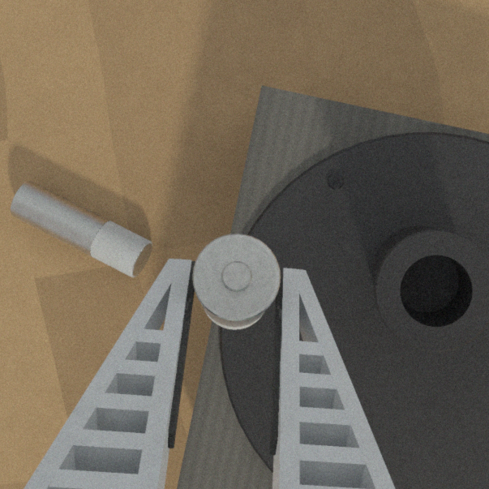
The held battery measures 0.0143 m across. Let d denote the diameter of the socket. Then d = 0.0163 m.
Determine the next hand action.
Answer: Swing the held battery's rear end 8° to the left and 9° toward the bottom of the picture, pivoting on its tip. Move the held battery 44.0 mm to the right. Then guide it straight in.
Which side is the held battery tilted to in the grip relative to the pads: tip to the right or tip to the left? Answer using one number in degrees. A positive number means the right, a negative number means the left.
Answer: 0
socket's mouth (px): (436, 291)
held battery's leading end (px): (235, 296)
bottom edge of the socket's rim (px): (436, 326)
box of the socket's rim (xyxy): [400, 255, 472, 326]
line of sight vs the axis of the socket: 6°
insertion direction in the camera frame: [0.05, -0.06, 1.00]
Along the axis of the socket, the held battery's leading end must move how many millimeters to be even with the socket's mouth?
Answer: Hard to tell from nearly end-on: probably 1 to 24 mm. A side view would help.
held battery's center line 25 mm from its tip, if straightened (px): (216, 307)
